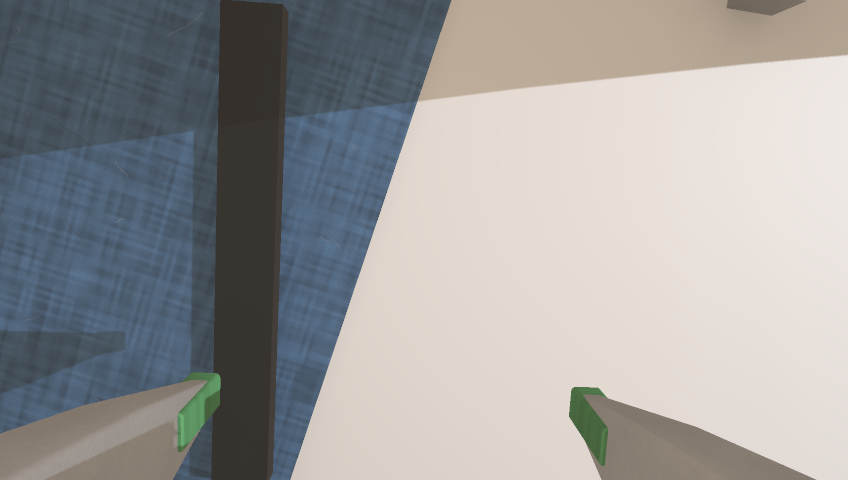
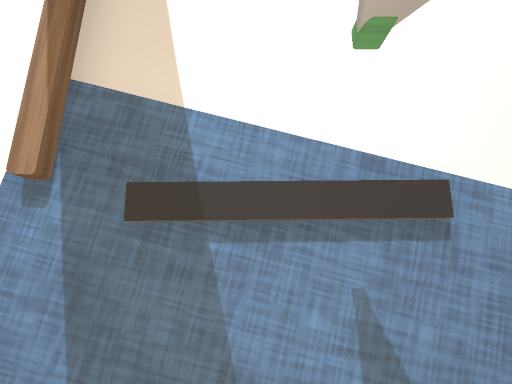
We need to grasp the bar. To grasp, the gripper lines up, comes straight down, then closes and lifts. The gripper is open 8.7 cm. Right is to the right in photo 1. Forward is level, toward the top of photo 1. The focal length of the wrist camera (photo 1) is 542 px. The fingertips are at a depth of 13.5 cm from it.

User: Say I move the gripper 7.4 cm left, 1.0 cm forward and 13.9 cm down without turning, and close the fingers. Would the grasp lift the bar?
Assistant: Yes

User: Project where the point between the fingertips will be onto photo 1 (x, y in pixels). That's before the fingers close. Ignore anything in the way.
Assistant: [253, 261]

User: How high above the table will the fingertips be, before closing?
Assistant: 0.6 cm
